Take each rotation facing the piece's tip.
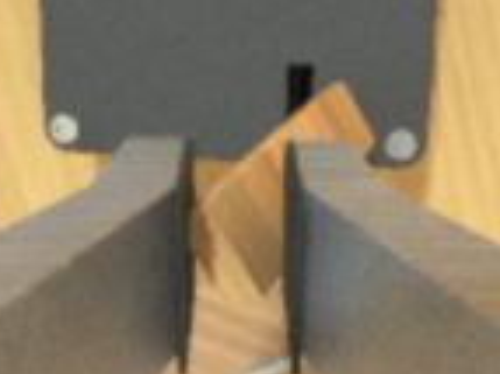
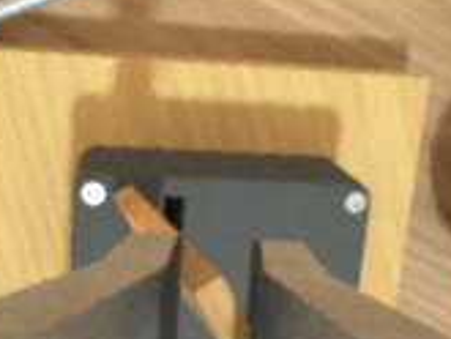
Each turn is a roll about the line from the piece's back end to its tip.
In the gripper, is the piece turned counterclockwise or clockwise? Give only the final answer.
clockwise
